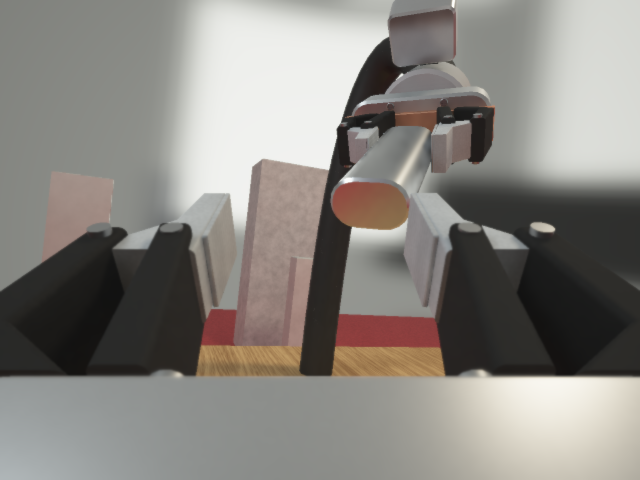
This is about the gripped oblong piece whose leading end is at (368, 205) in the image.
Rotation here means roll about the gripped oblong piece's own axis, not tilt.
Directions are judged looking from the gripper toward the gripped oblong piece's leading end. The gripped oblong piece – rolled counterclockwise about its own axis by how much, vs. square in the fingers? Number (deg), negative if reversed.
3
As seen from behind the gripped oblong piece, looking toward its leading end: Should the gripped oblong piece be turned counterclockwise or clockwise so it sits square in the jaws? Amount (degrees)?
3° clockwise
